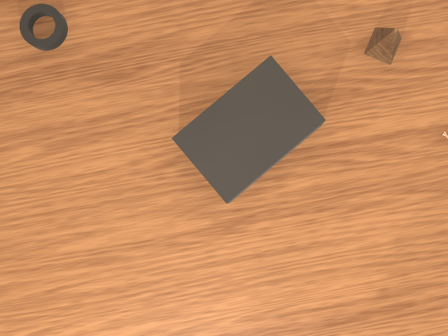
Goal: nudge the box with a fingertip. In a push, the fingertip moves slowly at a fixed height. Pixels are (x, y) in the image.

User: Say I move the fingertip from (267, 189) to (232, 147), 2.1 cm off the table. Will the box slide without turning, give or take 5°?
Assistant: No
